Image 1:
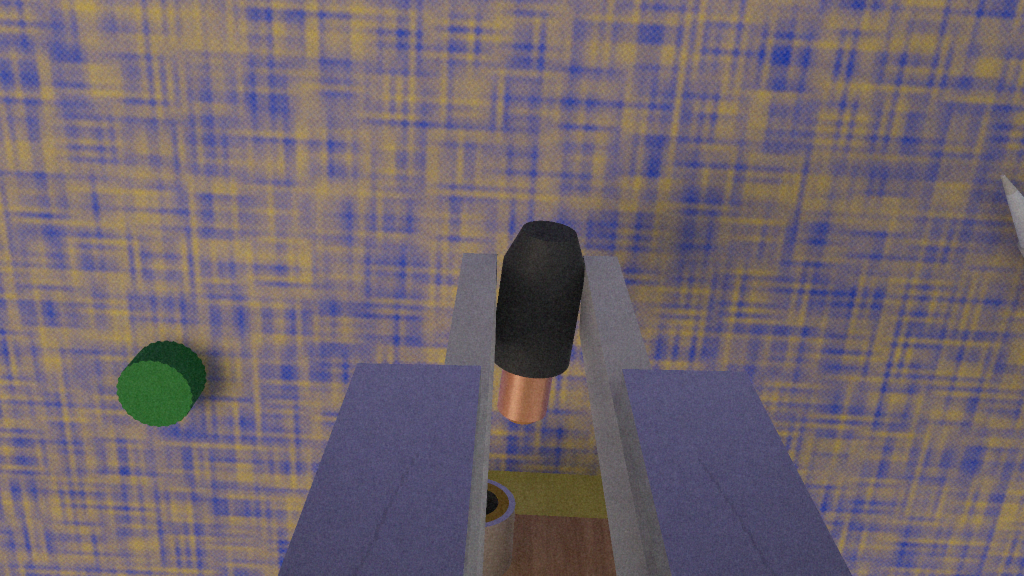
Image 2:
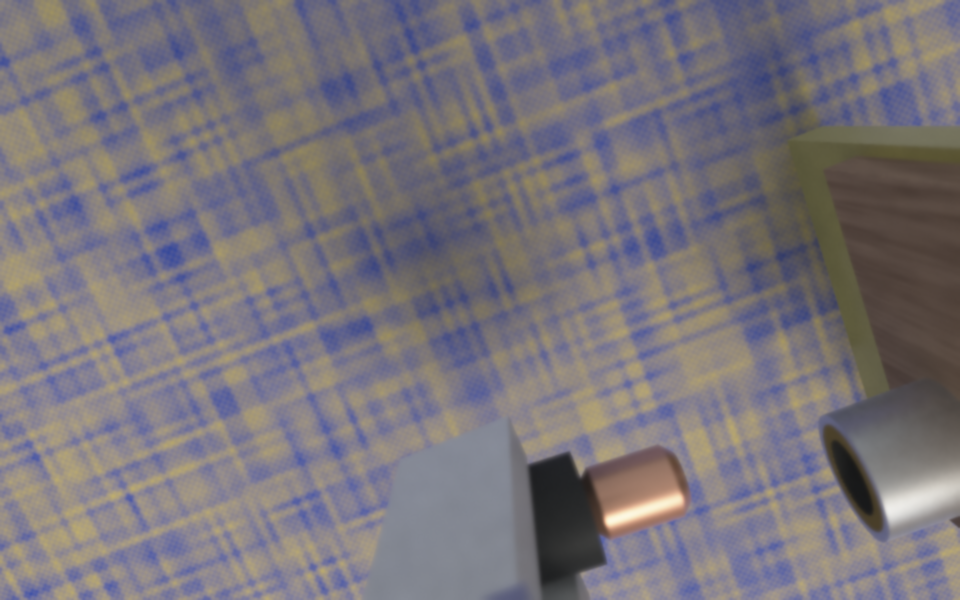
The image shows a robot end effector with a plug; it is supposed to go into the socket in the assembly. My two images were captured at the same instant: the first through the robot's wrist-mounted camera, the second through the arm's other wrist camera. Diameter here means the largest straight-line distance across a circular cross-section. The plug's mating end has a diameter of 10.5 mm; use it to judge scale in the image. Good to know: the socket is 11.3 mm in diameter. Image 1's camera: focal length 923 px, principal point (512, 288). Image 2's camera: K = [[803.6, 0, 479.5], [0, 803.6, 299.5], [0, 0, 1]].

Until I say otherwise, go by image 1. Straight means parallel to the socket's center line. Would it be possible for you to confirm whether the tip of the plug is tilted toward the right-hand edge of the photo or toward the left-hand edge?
It is tilted toward the left-hand edge.
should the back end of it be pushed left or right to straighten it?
left
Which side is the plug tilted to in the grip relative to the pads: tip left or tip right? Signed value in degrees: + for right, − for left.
-6
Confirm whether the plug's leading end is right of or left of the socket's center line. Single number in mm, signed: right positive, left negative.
9
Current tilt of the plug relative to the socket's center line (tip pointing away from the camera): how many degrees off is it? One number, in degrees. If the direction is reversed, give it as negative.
3
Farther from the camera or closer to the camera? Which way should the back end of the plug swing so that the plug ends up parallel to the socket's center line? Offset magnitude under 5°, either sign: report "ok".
ok
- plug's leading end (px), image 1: (520, 414)
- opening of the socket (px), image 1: (472, 501)
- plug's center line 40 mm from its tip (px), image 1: (548, 241)
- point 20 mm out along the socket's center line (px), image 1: (476, 423)
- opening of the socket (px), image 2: (851, 477)
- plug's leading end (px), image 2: (680, 476)
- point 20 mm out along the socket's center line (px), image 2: (719, 525)
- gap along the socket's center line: 23 mm
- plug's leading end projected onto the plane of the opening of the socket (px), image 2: (834, 420)
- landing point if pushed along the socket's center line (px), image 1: (514, 504)
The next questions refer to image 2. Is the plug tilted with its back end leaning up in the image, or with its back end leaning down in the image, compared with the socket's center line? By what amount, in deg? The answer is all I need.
up, 2°
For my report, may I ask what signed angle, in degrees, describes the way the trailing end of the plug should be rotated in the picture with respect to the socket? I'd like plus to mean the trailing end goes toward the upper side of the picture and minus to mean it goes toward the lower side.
-2°
